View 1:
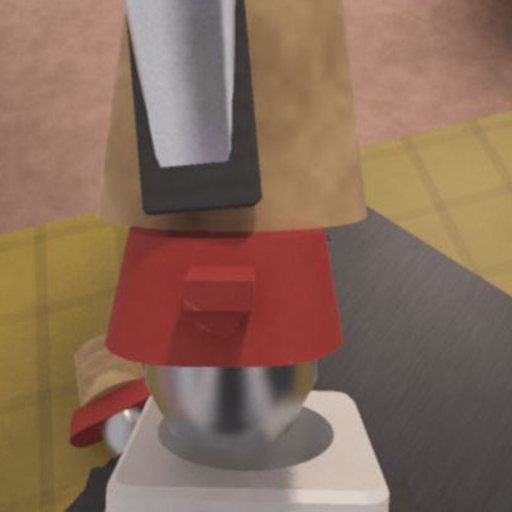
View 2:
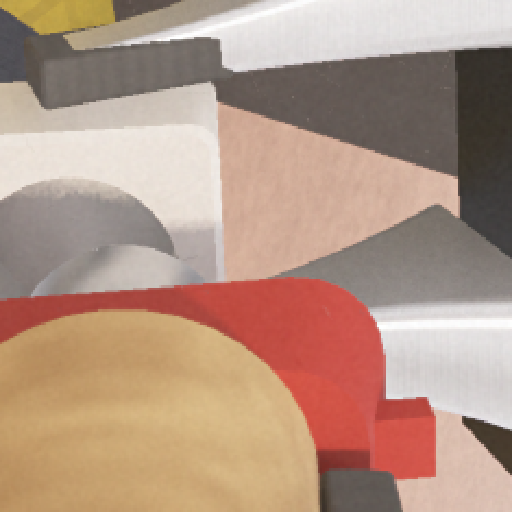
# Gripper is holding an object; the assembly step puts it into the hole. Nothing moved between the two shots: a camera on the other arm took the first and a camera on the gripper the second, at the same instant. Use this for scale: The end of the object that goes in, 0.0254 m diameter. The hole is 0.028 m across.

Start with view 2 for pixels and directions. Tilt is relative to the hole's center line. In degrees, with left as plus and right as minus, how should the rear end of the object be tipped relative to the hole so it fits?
+2°

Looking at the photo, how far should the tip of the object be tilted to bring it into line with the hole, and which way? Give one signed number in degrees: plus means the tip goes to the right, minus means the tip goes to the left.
2°

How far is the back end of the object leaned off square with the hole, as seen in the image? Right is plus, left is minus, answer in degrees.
2°

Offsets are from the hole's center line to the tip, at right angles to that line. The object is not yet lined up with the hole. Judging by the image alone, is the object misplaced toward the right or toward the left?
Toward the right

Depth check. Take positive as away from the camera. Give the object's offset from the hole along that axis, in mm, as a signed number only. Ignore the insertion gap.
+1

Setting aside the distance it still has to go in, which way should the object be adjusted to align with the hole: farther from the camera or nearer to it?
Nearer

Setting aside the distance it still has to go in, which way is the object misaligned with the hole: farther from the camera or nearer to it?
Farther
